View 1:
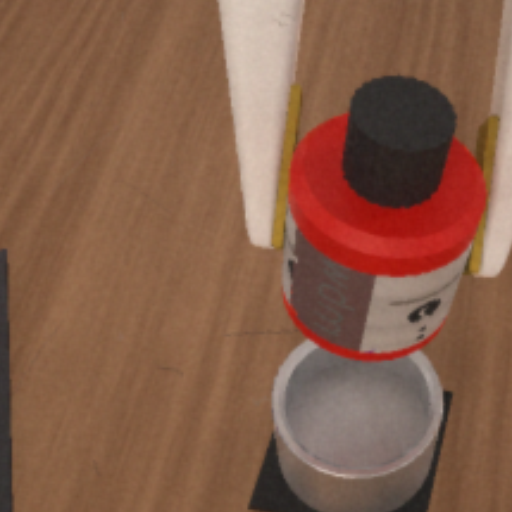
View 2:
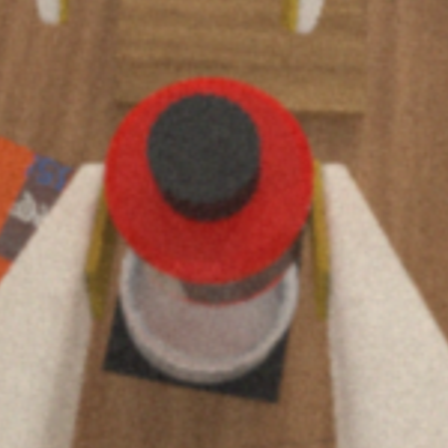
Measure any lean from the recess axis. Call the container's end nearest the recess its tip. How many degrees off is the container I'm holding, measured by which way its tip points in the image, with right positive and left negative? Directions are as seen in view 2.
5°
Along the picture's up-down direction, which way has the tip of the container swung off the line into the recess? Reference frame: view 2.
Upward
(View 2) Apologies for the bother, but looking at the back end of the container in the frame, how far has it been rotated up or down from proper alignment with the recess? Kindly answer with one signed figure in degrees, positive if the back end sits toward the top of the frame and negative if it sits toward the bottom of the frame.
-2°
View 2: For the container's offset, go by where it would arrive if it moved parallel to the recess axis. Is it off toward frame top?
Yes
